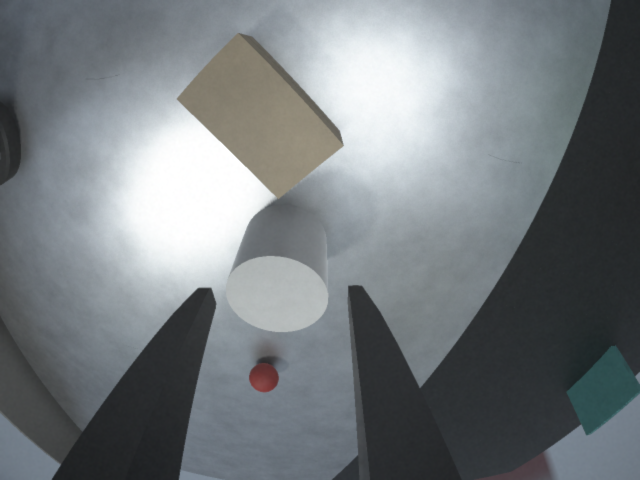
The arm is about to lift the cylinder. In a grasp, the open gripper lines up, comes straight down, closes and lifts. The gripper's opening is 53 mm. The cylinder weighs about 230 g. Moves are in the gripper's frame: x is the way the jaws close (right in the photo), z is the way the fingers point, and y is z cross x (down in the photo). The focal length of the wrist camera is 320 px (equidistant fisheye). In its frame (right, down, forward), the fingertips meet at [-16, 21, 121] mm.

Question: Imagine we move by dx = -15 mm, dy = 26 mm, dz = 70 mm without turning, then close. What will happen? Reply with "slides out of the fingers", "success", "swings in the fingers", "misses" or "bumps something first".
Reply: slides out of the fingers

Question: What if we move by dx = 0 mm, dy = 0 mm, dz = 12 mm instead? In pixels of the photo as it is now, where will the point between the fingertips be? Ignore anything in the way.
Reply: [281, 275]

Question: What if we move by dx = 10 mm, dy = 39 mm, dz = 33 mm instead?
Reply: [311, 306]

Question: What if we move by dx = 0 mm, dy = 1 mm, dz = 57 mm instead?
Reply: [290, 223]

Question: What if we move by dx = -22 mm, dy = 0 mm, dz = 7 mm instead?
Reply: [227, 283]

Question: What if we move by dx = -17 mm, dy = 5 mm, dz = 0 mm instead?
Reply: [237, 303]

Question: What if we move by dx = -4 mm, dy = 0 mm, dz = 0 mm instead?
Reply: [268, 295]

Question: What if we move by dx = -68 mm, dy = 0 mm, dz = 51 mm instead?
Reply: [169, 232]

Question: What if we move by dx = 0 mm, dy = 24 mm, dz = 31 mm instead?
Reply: [290, 288]
